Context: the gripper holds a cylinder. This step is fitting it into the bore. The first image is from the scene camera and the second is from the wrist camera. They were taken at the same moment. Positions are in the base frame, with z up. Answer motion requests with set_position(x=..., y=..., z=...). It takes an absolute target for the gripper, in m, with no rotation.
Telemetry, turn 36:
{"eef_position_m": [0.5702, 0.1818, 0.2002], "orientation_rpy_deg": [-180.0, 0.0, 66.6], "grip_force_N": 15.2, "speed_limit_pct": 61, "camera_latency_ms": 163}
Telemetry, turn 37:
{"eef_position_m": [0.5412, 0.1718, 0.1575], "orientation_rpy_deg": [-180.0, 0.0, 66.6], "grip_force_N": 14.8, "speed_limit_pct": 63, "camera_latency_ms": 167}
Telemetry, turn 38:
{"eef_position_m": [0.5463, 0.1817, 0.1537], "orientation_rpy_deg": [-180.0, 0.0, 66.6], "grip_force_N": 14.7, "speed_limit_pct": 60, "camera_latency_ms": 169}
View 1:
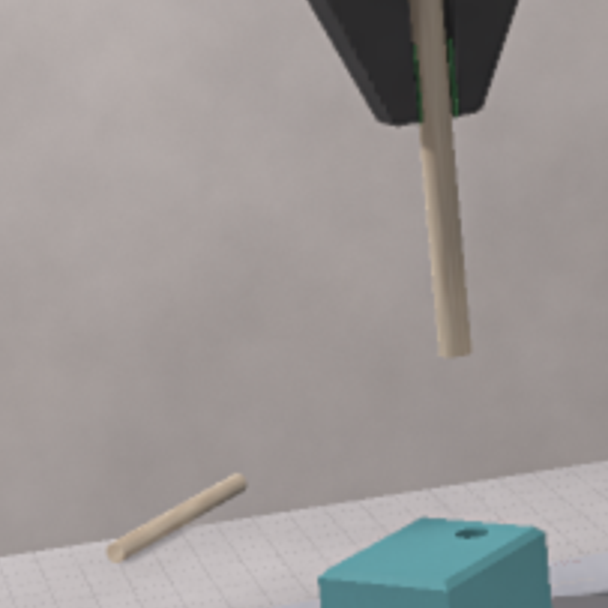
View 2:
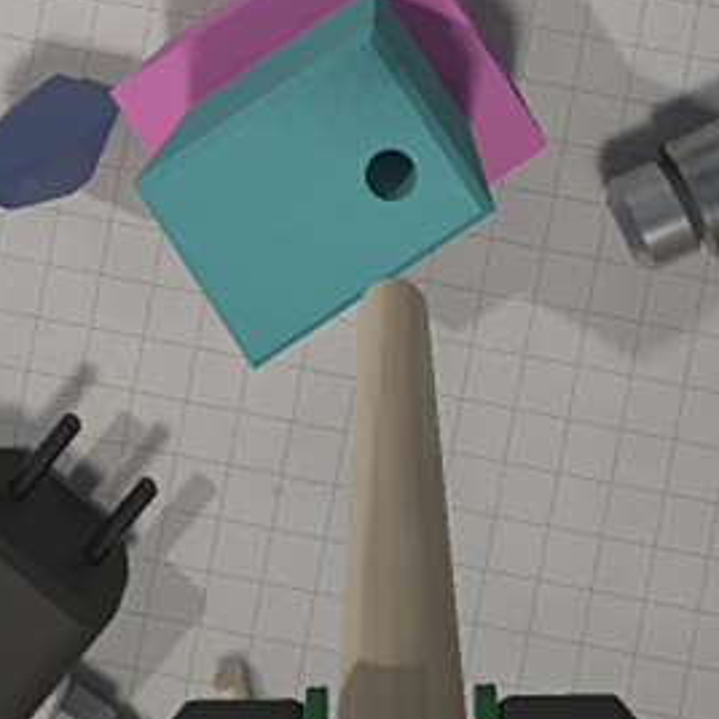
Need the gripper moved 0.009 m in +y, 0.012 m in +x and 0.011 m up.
set_position(x=0.5583, y=0.1907, z=0.1647)
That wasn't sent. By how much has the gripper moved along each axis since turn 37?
[0.0051, 0.0099, -0.0038]
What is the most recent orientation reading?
[-180.0, 0.0, 66.6]
